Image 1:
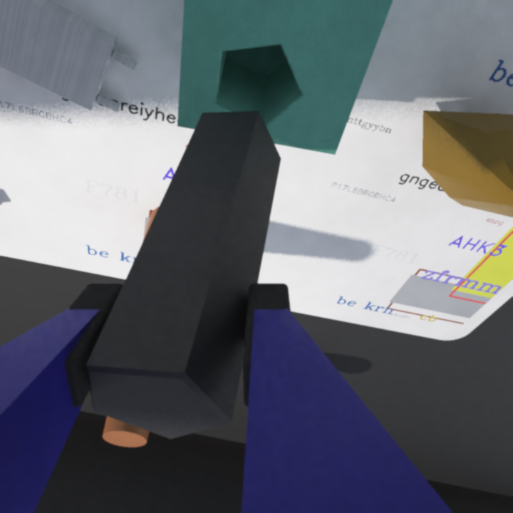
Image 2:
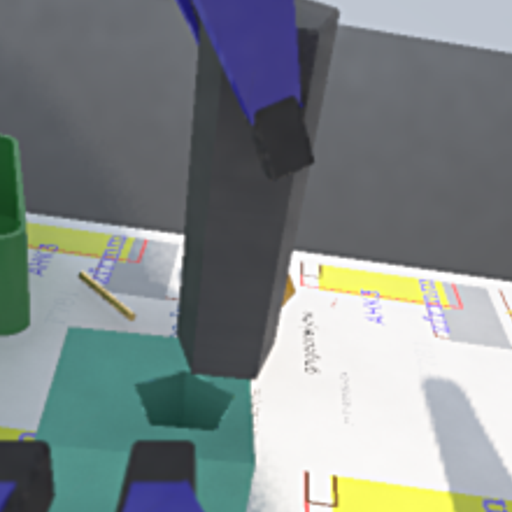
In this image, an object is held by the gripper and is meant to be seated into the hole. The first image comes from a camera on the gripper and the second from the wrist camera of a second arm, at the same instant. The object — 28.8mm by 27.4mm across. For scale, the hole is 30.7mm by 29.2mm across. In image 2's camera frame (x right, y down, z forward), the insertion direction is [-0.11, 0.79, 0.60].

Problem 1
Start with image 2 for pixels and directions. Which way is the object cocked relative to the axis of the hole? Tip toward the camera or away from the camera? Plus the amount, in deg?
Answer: 6° away
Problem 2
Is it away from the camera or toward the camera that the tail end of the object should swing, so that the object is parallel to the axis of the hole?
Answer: Away
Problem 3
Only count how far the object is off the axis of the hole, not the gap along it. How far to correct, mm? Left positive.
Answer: 9.9 mm
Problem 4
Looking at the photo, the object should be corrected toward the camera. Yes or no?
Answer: No
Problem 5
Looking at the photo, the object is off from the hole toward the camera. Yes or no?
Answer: Yes
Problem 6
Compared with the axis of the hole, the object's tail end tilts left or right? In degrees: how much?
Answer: 1° left
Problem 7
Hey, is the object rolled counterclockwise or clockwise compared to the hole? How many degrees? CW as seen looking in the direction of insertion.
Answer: 1° clockwise
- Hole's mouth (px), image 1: (256, 87)
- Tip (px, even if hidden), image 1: (236, 145)
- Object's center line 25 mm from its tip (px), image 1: (221, 192)
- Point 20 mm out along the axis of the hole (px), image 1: (253, 118)
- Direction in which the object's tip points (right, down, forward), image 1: [0.14, -0.71, 0.69]
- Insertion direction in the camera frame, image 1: [0.05, -0.74, 0.67]
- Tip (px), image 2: (224, 350)
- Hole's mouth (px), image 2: (184, 399)
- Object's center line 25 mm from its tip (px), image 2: (235, 278)
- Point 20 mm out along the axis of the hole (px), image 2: (190, 345)
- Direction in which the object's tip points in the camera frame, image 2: [-0.09, 0.72, 0.68]
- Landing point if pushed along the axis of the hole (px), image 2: (215, 410)
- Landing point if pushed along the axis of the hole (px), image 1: (241, 110)
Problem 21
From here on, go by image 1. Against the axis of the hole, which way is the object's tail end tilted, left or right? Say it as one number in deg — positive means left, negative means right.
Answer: 6
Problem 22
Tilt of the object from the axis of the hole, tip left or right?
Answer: Right
